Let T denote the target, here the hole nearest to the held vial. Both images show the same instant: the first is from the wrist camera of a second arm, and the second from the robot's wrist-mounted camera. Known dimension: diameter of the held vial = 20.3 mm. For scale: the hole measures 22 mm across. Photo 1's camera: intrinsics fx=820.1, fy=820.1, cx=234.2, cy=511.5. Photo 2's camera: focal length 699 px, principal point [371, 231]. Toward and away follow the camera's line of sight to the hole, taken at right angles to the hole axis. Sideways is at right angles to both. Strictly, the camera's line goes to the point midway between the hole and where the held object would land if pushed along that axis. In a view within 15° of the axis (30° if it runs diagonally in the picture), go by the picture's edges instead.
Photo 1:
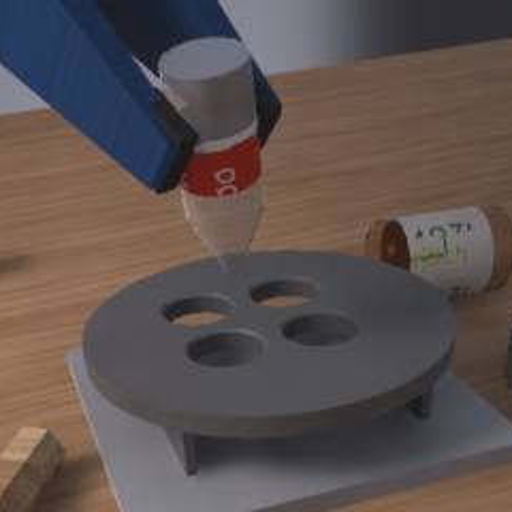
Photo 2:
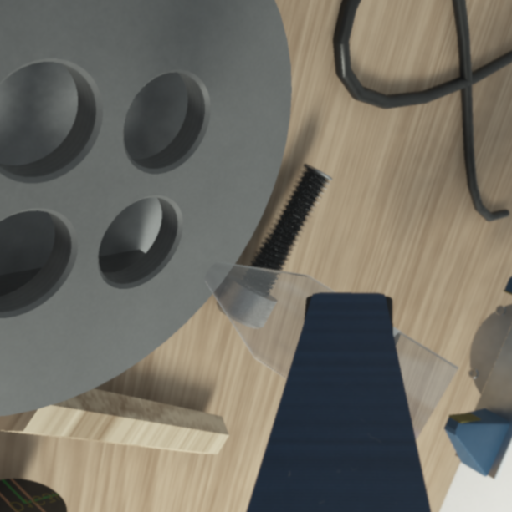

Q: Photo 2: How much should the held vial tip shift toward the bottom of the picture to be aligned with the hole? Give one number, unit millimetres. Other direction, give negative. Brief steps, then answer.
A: Tip at [212, 272], hole at [142, 242]
Gap along the axis ≈ 22.3 mm
Pushed straight in, it lands at [143, 227]
Its miss has a component of 13.0 px toward the top of the picture
Scale that way ≈ 4.48 px/mm
Offset = 13.0 / 4.48 = 2.9 mm
Answer: 2.9
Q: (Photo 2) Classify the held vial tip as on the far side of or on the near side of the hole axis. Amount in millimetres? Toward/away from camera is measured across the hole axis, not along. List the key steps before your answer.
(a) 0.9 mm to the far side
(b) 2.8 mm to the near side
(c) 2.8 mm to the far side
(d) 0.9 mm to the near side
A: Photo 2: tip at [212, 272], hole at [142, 242]
Photo 1: tip at [233, 267], hole at [226, 346]
Let g be the gap along the axis, d the offset away from photo 2's camera, and s the offset downward in photo 2
s ≈ -2.9 mm
In photo 2 it looks 15.2 mm out along the axis: 0.76 g + 0.65 d + 0.01 s = 15.2
In photo 1 it looks 20.8 mm out along the axis: 0.89 g - 0.43 d + 0.13 s = 20.8
Solving: g = 22.4 mm, d = -2.8 mm
Answer: b
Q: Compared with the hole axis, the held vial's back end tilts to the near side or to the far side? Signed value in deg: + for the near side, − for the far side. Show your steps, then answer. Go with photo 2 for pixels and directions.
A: If it were straight, the held vial would be seen about 55° from end-on
It's seen about 69° from end-on
Its back end leans 69 - 55 = 14° to the far side, so its tip points to the near side
Answer: -14
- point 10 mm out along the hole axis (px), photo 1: [223, 314]
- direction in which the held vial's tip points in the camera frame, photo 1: [0.12, 0.62, 0.78]
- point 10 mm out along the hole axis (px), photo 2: [172, 262]
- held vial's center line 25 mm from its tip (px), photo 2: [309, 334]
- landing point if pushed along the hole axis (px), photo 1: [238, 343]
